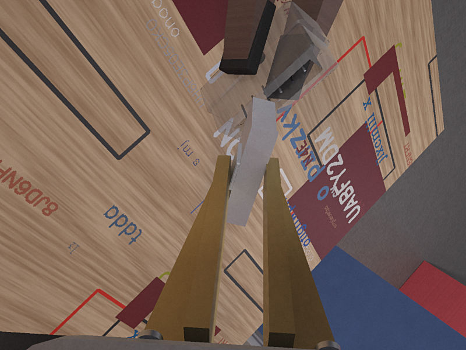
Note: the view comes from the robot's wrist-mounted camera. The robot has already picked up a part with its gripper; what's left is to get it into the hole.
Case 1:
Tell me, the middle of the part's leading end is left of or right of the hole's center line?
Left

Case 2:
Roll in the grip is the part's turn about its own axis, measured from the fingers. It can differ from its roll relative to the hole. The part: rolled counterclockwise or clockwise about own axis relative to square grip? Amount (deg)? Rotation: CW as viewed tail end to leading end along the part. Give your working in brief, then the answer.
Across its leading end, its midline runs from (239, 140) to (260, 146)
Square in the fingers, that would run from (239, 142) to (260, 143)
So it's rolled about 13° clockwise
So: Clockwise, 13°

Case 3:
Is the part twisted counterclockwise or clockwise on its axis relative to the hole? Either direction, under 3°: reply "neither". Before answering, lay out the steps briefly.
Across its leading end, its midline runs from (239, 140) to (260, 146)
Matched to the hole, that would run from (242, 136) to (257, 149)
So it's rolled about 28° counterclockwise
So: Counterclockwise

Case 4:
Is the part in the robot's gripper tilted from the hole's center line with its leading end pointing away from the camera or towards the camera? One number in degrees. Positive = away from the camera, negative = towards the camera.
29

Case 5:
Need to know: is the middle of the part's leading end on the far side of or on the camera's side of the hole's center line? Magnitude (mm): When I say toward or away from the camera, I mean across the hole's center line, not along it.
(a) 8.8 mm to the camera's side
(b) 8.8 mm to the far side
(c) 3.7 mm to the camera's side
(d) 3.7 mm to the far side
b

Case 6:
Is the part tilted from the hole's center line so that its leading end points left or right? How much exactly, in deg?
Right, 10°

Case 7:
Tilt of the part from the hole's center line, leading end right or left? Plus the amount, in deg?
Right, 10°

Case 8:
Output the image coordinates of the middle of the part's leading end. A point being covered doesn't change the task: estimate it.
(249, 143)

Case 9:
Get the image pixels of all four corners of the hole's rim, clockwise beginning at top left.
(233, 127), (309, 59), (323, 69), (248, 134)

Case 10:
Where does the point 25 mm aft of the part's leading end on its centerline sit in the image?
(248, 178)

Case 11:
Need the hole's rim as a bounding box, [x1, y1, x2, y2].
[233, 59, 323, 134]

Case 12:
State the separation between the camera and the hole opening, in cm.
16.6 cm

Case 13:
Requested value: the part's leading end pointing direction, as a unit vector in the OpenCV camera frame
[0.05, -0.55, 0.83]

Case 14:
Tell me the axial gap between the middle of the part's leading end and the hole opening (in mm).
7.2 mm

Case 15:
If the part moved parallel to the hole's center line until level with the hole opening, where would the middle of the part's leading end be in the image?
(244, 129)

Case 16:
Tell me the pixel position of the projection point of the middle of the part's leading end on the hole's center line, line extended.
(283, 113)
